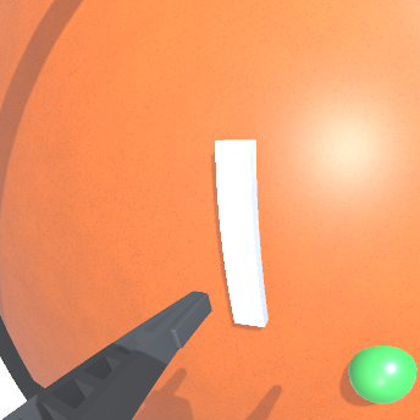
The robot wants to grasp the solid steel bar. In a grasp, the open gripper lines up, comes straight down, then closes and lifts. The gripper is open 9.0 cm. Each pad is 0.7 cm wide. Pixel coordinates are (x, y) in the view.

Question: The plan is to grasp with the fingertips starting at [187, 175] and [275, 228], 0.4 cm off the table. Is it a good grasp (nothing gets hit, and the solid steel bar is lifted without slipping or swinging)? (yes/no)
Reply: no
